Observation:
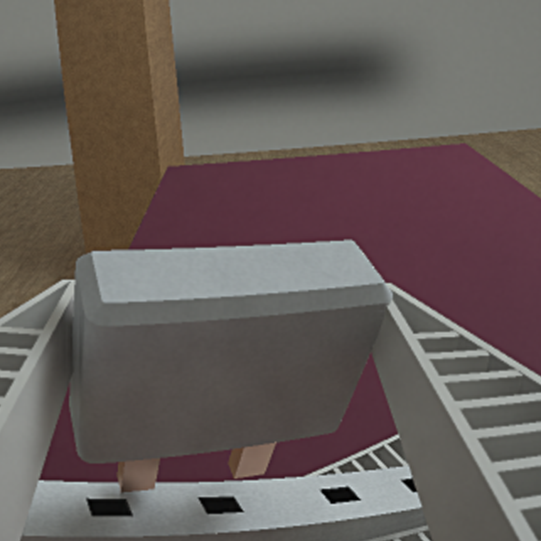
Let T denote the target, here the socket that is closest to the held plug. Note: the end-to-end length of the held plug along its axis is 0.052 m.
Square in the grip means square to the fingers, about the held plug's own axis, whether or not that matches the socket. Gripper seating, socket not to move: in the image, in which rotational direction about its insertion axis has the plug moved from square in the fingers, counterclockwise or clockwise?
Counterclockwise
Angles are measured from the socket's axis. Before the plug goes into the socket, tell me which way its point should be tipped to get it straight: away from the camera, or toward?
Toward
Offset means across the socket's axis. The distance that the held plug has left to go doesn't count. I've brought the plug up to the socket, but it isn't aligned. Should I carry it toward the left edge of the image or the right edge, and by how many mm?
The left edge, 3 mm
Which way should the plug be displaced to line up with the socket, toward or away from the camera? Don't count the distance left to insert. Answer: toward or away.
toward
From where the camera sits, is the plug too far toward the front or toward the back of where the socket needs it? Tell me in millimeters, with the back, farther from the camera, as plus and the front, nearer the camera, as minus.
+6 mm
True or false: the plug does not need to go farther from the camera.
True
